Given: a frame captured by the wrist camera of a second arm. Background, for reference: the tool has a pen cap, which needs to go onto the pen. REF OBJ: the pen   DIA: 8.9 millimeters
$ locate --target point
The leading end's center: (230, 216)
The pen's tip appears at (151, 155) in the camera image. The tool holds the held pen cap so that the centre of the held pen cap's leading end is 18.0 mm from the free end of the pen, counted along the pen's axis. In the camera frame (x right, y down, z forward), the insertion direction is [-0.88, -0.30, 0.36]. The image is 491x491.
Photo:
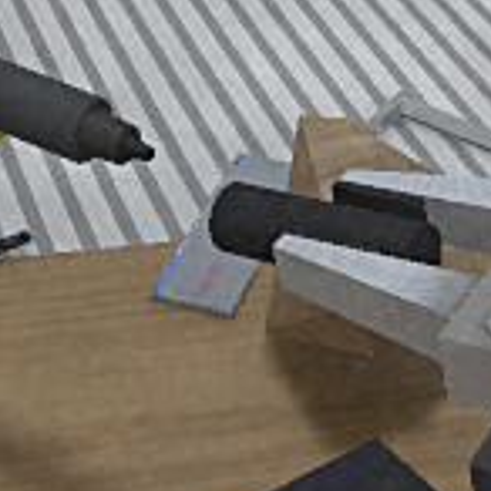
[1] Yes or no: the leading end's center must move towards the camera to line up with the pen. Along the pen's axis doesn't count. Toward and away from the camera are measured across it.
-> Yes

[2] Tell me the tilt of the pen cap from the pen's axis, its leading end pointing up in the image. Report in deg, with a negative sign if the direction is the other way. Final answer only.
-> -7

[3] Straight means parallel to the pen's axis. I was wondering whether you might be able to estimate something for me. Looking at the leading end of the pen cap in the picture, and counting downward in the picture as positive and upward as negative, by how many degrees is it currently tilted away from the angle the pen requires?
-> +7°

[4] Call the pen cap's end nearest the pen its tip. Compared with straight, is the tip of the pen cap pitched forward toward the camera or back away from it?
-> The tip is pitched back away from the camera.

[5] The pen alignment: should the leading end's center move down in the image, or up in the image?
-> Up

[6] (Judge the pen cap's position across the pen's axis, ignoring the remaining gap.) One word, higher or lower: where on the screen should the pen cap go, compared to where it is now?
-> higher

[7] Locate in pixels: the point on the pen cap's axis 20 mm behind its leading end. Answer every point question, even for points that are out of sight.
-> (320, 237)

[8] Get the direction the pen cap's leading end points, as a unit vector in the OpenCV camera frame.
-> [-0.85, -0.12, 0.51]

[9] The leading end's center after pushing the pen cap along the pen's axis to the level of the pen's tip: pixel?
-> (150, 183)

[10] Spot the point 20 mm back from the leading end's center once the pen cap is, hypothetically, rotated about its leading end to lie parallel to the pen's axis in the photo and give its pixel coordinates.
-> (324, 255)

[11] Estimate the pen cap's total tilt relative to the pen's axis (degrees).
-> 13
